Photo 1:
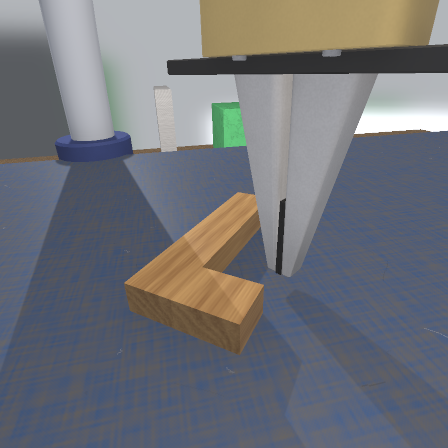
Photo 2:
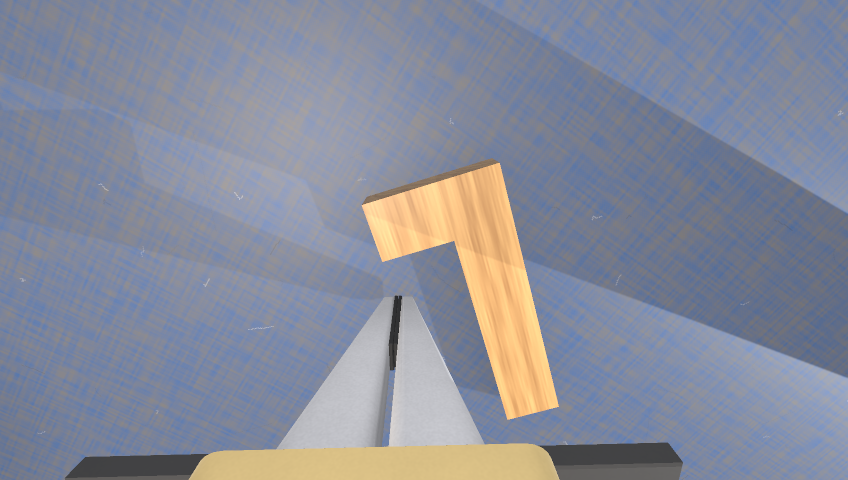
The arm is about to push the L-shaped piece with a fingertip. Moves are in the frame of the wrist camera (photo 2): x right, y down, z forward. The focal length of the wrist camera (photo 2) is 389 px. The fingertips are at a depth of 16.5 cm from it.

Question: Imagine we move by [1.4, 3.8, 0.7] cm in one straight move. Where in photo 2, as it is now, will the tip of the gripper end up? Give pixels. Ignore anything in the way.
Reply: [432, 389]

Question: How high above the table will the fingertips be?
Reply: 1.3 cm

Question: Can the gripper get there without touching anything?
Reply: Yes.
